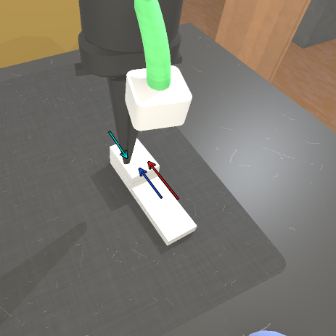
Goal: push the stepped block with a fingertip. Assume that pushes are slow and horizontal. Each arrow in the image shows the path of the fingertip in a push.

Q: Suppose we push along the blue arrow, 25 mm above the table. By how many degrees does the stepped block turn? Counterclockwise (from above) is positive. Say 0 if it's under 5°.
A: 0

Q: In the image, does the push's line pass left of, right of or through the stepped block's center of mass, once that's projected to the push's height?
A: Through it

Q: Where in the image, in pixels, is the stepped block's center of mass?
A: (142, 178)

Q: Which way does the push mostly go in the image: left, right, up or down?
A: up

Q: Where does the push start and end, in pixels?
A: From (161, 197) to (139, 169)
